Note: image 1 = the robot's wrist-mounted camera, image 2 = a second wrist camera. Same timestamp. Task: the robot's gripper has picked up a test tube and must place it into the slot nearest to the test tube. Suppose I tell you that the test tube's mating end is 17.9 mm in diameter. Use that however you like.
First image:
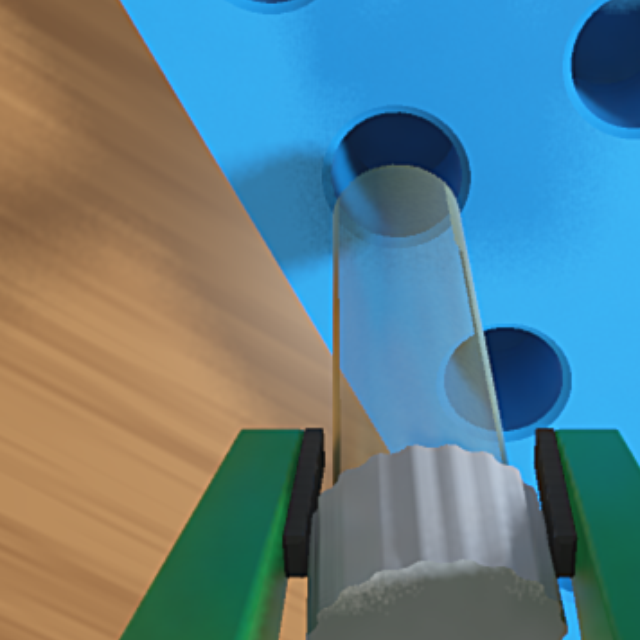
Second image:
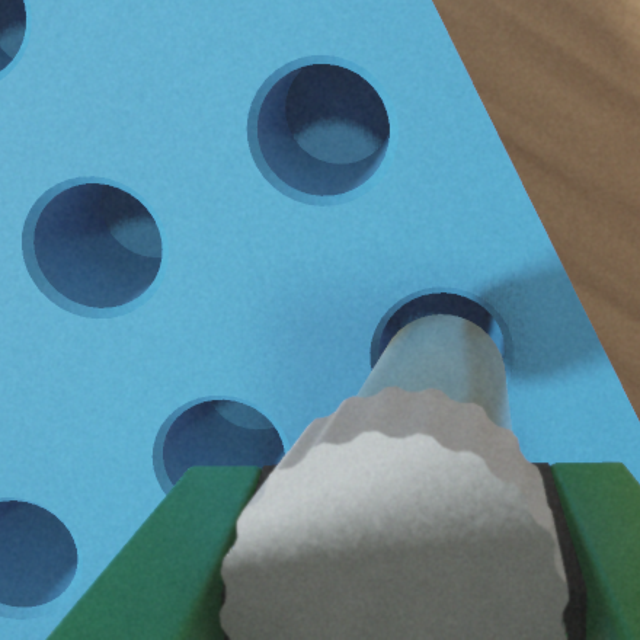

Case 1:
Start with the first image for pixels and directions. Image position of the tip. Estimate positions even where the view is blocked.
(396, 217)
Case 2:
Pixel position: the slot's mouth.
(396, 178)
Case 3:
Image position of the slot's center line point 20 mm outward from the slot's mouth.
(392, 225)
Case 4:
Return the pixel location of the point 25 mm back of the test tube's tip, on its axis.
(406, 324)
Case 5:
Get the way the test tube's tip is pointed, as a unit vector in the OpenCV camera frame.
[-0.08, -0.58, 0.81]
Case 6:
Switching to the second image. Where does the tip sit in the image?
(442, 375)
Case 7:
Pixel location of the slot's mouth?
(441, 356)
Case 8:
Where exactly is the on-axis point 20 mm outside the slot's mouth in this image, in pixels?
(446, 412)
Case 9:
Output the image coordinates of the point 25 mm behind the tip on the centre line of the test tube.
(432, 421)
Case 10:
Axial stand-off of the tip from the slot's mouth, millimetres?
12.1 mm
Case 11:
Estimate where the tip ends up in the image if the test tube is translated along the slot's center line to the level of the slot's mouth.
(440, 345)
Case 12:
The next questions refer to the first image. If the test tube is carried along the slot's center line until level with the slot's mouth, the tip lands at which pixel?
(398, 190)
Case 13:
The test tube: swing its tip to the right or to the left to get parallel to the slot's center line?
right
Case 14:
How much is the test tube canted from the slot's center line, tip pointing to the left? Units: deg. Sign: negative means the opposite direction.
5
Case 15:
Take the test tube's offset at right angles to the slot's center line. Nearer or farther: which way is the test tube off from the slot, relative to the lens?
Farther
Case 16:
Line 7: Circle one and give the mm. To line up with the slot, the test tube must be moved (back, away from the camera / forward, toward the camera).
Forward, toward the camera, 1.8 mm
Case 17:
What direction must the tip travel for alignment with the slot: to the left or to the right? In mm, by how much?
0.5 mm left
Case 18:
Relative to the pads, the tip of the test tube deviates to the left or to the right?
left
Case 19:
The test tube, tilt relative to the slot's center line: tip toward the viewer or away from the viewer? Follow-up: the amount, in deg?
11° toward
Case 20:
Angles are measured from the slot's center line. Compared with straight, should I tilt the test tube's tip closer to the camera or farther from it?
Farther from the camera.
